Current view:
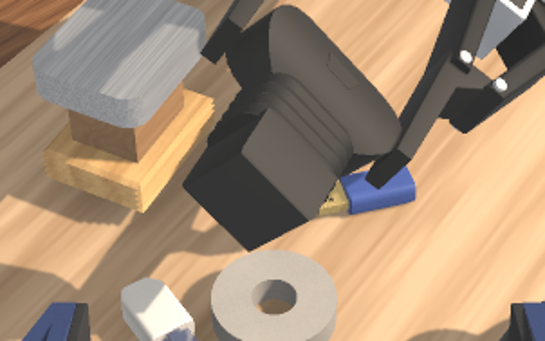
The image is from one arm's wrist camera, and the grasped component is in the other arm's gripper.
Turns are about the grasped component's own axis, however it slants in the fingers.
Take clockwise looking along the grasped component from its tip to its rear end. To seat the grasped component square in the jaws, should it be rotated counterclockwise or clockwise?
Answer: Counterclockwise

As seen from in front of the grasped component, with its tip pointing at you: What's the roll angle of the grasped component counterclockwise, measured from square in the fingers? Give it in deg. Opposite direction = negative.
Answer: -12

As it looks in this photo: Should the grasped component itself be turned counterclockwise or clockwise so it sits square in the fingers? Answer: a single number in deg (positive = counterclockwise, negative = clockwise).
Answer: +12

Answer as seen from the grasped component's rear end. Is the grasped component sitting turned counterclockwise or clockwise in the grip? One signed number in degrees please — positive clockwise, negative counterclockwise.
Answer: -12
